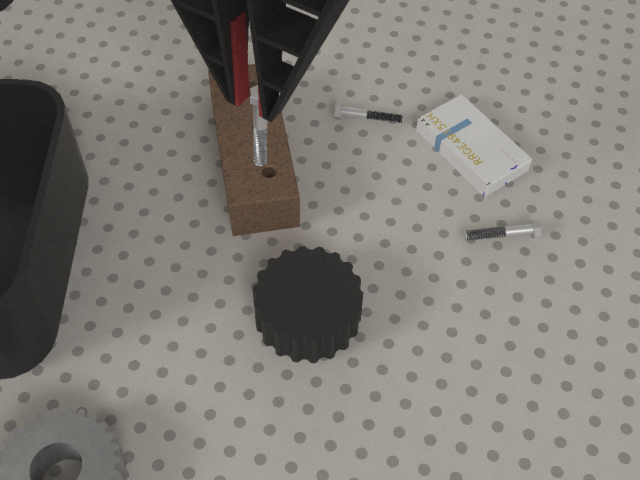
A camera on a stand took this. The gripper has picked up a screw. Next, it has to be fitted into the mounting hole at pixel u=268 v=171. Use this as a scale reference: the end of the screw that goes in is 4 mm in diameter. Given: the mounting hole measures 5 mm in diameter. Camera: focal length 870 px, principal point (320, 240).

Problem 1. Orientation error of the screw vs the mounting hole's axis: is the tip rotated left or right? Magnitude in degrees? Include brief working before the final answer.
Tip at (260, 161)
10 mm back along its center line: (260, 137)
If it were straight, that would be at (258, 139)
The difference has a component of 1.8 px right
At about 3.45 px/mm, that's 1.8 / 3.45 = 0.5 mm
Its top leans asin(0.5 / 10) = 3° that way, so its tip points left
So: left, 3°

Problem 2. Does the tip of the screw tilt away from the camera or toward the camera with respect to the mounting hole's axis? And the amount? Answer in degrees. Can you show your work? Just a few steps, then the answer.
If it were straight, the screw would be seen about 40° from end-on
It's seen about 45° from end-on
Its top leans 45 - 40 = 5° away from the camera, so its tip points toward the camera
So: toward, 5°

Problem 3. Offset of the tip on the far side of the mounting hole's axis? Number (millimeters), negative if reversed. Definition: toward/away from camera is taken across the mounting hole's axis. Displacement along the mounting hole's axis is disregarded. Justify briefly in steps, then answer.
Tip at (260, 161), mounting hole at (268, 171)
Gap along the axis ≈ 37.8 mm
Pushed straight in, it lands at (265, 234)
Its miss has a component of 62.4 px toward the camera
Scale that way ≈ 2.32 px/mm
Offset = 62.4 / 2.32 = 26.9 mm
So: -26.9

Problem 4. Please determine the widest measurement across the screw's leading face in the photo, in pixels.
13 px

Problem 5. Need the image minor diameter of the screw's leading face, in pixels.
9 px

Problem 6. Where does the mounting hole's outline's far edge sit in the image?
(268, 165)

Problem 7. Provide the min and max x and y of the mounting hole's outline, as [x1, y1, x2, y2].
[261, 165, 275, 176]

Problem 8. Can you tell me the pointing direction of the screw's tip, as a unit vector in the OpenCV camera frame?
[-0.05, 0.65, 0.76]

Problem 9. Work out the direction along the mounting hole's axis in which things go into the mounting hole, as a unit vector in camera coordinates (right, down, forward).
[-0.01, 0.57, 0.82]

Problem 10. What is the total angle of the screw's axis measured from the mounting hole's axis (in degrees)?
6°
